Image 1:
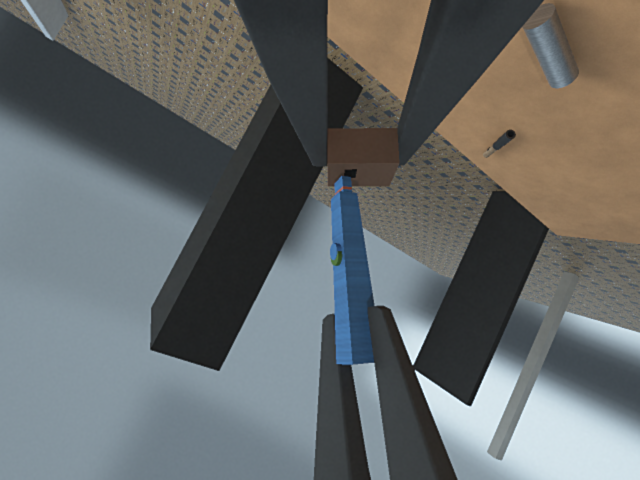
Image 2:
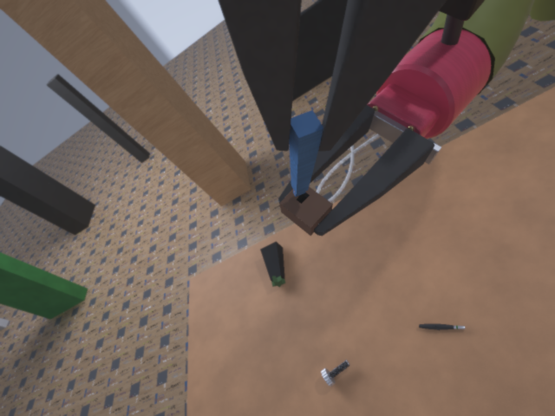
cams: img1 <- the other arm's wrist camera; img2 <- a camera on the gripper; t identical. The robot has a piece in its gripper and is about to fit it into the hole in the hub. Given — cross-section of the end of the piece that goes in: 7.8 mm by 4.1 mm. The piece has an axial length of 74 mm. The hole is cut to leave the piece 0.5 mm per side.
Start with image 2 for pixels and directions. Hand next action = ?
Swing the piece's tail end 4.1° left, pivoting on its tip. Roll it 23.3° counterclockwise, as seen from its tail end. Move the piece 2 mm right and 2 mm toward the camera. Then push it straight in.
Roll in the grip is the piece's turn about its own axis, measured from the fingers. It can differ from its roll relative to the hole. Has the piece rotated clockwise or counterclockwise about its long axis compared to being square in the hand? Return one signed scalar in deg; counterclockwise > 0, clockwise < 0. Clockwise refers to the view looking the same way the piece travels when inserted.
24.0
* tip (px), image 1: [342, 180]
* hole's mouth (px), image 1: [350, 173]
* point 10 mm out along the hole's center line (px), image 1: [350, 195]
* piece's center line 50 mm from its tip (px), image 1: [353, 297]
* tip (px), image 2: [299, 192]
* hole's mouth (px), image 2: [302, 197]
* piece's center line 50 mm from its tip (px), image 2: [303, 152]
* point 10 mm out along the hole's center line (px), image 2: [302, 190]
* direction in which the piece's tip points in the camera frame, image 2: [0.02, 0.41, 0.91]
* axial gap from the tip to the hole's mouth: 3 mm
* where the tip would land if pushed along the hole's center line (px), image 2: [299, 194]
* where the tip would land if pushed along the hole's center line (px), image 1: [342, 173]
